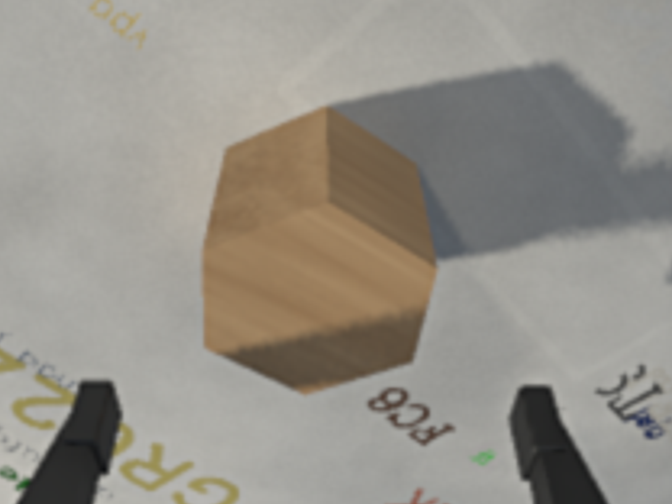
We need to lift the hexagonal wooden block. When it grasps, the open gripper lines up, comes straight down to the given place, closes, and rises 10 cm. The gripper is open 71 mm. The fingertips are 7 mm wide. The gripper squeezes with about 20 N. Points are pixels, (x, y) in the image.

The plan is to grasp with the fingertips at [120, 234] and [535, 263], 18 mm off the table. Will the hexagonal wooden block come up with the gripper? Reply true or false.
true
